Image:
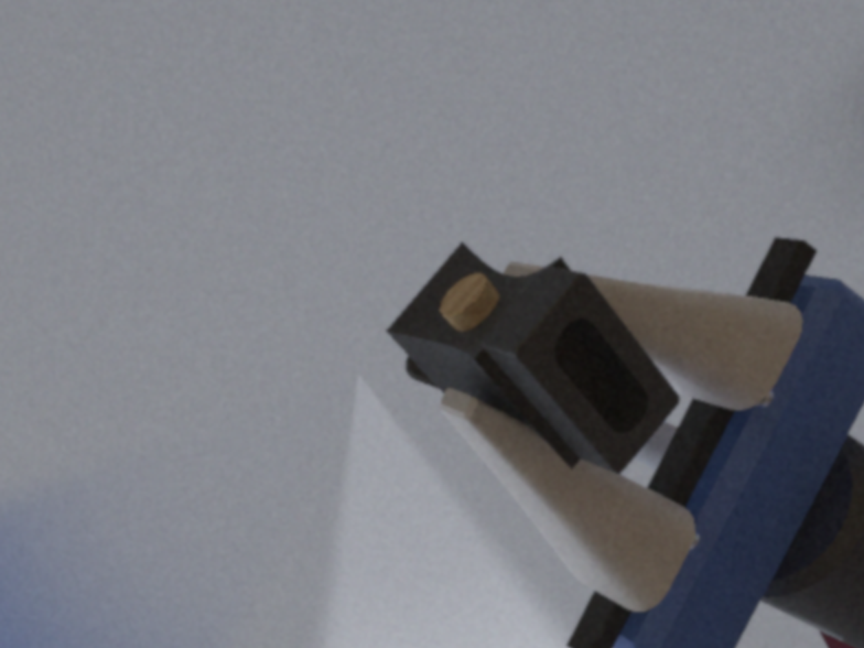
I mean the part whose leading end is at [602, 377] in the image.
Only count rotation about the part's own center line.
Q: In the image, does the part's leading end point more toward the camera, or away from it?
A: toward

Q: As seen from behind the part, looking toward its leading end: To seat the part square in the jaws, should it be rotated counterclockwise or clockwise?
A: clockwise

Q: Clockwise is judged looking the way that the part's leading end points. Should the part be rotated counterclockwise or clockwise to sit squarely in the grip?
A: clockwise

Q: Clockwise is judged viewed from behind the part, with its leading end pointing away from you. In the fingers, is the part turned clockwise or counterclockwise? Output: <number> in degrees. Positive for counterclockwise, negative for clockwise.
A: 17
